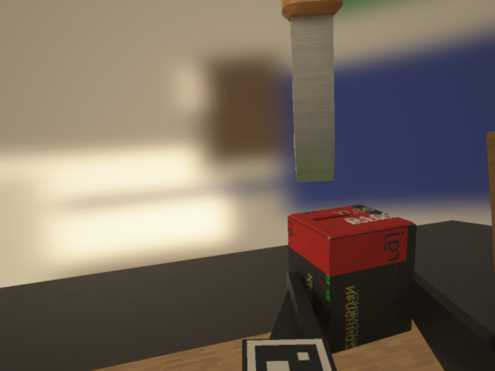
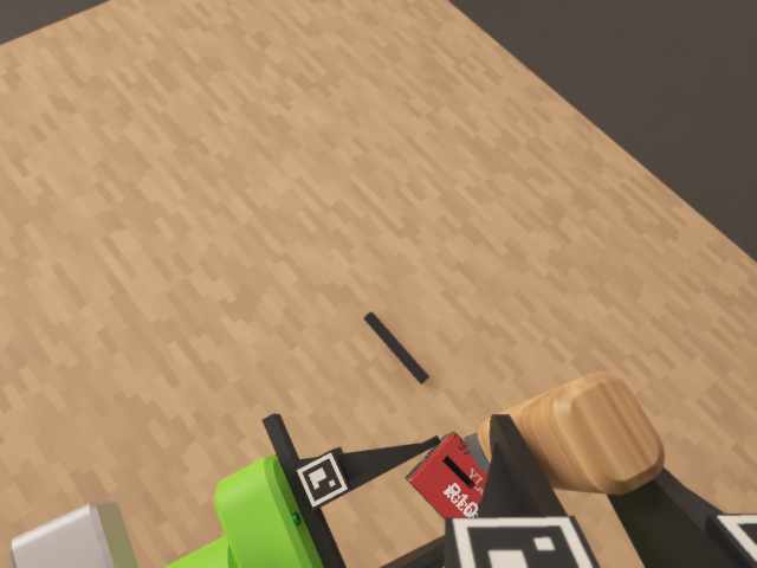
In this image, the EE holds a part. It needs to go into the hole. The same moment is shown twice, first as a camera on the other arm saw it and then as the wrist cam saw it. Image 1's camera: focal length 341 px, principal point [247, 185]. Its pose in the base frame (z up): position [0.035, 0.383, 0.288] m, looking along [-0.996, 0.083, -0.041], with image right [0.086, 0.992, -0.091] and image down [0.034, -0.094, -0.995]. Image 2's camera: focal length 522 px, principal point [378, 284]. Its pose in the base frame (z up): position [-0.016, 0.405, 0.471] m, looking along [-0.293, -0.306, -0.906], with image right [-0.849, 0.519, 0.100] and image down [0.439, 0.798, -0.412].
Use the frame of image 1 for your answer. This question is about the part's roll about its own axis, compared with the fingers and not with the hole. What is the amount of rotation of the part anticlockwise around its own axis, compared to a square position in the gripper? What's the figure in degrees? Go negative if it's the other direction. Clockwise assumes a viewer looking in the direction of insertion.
24
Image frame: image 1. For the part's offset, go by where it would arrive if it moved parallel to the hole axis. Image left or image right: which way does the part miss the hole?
Image left
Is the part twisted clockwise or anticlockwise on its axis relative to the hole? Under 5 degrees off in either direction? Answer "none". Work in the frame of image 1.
clockwise
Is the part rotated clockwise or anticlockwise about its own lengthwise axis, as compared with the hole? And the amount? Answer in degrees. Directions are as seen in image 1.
clockwise, 20 degrees
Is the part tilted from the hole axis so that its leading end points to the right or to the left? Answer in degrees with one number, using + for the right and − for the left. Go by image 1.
1
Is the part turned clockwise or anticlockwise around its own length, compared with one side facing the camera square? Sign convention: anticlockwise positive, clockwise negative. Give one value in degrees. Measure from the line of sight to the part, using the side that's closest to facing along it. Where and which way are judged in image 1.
10
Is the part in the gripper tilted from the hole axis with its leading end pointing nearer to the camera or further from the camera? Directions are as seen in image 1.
nearer
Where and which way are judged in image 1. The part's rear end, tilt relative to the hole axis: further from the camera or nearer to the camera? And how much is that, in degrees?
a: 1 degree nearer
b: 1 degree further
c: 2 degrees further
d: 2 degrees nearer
c
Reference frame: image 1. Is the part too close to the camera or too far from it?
Too far
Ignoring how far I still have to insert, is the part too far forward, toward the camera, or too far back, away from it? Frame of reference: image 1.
It's too far back.
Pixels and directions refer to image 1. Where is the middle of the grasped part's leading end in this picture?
[315, 181]
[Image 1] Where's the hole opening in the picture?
[333, 216]
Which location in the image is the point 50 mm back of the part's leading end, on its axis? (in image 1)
[311, 16]
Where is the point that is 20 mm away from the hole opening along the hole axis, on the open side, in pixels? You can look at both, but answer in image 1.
[333, 152]
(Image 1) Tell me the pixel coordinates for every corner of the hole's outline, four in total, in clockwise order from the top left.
[311, 218], [350, 212], [355, 214], [315, 220]
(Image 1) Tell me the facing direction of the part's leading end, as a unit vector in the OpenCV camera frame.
[0.05, 0.99, 0.15]
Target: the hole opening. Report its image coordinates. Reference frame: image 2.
[459, 472]
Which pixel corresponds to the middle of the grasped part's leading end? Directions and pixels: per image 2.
[471, 453]
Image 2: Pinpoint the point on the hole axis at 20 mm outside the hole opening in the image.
[468, 474]
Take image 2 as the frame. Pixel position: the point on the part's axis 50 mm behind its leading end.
[508, 447]
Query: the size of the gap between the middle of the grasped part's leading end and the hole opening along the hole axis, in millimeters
10.3 mm
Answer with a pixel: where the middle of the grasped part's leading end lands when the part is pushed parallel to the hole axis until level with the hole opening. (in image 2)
[467, 453]
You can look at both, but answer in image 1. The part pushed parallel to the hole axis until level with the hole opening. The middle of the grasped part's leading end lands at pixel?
[315, 212]
